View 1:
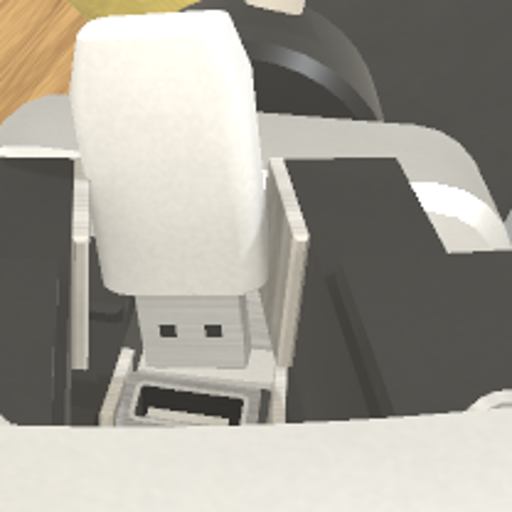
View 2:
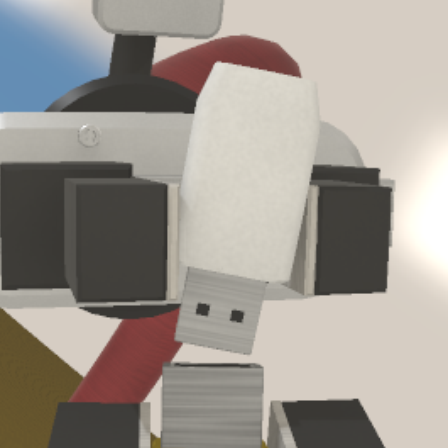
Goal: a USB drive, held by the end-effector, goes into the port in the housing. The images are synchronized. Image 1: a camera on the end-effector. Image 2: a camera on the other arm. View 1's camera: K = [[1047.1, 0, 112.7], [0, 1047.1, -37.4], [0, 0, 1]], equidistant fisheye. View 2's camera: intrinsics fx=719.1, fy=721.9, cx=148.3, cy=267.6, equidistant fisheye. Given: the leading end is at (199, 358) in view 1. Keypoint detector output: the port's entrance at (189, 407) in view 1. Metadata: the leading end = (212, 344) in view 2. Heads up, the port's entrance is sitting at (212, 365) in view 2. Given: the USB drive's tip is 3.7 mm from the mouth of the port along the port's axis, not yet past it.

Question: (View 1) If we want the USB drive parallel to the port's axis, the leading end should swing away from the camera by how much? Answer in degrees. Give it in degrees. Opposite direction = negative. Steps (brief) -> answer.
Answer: Leading end at (199, 358)
30 mm back along its center line: (168, 132)
If it were straight, that would be at (208, 165)
The difference has a component of 40.3 px away from the camera
At about 6.1 px/mm, that's 40.3 / 6.1 = 6.6 mm
Its back end leans asin(6.6 / 30) = 13° that way, so its leading end points toward the camera
Answer: 13
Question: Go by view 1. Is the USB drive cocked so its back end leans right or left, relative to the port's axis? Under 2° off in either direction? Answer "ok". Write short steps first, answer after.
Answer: Leading end at (199, 358)
30 mm back along its center line: (168, 132)
If it were straight, that would be at (208, 165)
The difference has a component of 42.3 px left
At about 9.75 px/mm, that's 42.3 / 9.75 = 4.3 mm
Its back end leans asin(4.3 / 30) = 8° that way, so its leading end points right
Answer: left
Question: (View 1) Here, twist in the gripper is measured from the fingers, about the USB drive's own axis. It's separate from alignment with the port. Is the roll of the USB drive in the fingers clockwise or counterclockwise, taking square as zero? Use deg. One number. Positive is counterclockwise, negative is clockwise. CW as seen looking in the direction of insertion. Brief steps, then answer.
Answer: Across its leading end, its midline runs from (150, 357) to (249, 358)
Square in the fingers, that would run from (149, 365) to (249, 350)
So it's rolled about 15° clockwise
Answer: -15
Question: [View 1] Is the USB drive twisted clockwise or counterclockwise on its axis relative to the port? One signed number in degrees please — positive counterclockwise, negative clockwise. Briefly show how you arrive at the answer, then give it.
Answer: Across its leading end, its midline runs from (150, 357) to (249, 358)
Matched to the port, that would run from (150, 357) to (249, 358)
So it's rolled about 0°
Answer: 0
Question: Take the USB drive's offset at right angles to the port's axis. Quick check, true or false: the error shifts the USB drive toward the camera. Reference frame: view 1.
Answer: False
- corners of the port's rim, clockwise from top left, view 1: (141, 384), (244, 398), (238, 431), (133, 415)
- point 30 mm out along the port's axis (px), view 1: (196, 225)
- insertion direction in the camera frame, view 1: [0.02, 0.88, 0.48]
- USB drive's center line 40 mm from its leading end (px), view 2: (263, 87)
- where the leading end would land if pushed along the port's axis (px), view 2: (211, 368)
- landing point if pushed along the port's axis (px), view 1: (198, 376)
